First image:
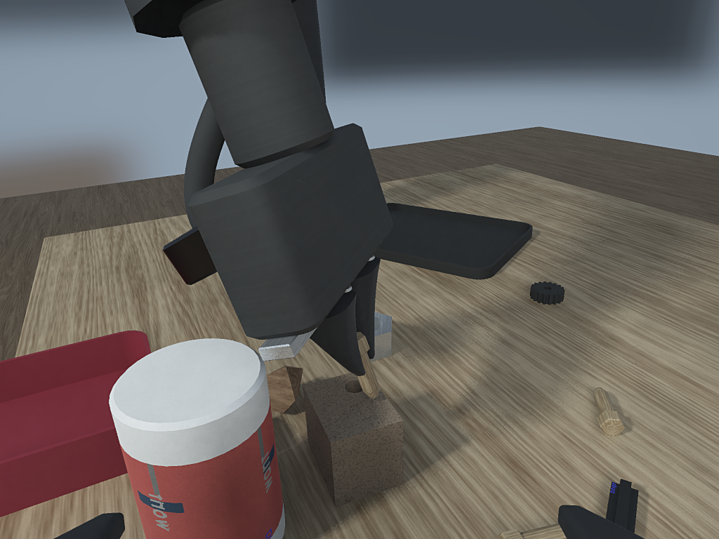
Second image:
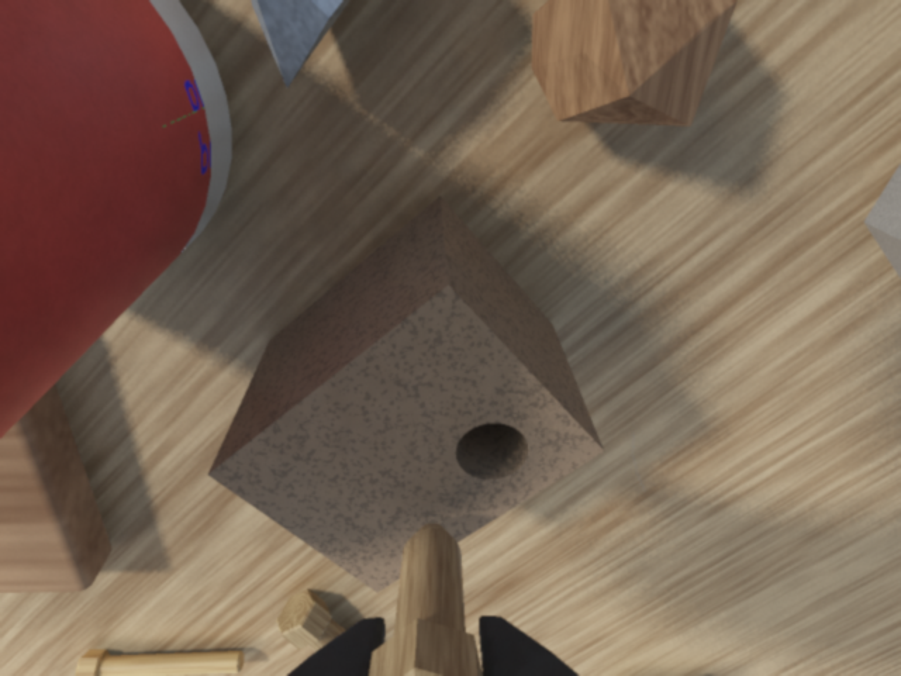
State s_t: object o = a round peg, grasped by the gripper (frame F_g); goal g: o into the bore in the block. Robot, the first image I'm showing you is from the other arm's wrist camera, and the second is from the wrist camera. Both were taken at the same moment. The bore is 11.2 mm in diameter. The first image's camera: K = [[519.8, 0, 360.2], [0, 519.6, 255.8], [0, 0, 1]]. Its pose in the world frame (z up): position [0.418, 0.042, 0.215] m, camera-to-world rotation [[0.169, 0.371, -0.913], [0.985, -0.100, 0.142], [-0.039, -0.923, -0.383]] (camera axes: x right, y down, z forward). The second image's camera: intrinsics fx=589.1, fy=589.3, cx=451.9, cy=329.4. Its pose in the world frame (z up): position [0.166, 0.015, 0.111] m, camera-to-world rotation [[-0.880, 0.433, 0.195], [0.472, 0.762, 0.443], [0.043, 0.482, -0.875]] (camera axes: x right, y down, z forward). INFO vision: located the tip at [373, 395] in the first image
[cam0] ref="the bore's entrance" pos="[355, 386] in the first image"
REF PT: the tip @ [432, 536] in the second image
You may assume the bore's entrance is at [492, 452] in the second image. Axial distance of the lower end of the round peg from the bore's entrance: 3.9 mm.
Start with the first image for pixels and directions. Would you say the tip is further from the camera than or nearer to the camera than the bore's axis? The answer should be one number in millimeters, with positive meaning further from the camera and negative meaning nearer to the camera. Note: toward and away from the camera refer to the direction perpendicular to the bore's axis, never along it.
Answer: -13.5

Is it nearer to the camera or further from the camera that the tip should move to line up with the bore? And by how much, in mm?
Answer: further, 13.5 mm

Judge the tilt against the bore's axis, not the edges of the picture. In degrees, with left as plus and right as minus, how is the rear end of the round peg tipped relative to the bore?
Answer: +16°

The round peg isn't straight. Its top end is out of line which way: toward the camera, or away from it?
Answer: away

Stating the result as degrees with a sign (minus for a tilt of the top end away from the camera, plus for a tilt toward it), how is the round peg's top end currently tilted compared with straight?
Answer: -4°

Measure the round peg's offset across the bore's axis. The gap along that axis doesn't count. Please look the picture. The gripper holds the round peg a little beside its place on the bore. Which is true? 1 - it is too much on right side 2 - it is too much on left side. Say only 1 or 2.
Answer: 1

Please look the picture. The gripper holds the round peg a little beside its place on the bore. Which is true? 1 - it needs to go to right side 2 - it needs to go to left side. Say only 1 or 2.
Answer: 2
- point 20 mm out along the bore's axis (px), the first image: [353, 355]
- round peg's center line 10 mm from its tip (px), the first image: [367, 379]
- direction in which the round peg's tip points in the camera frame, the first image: [0.31, 0.90, 0.30]
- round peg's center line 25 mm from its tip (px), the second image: [429, 655]
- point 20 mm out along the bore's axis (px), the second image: [508, 559]
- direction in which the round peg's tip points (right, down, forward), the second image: [-0.02, -0.21, 0.98]
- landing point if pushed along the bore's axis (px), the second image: [432, 518]
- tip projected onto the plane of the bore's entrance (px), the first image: [373, 401]
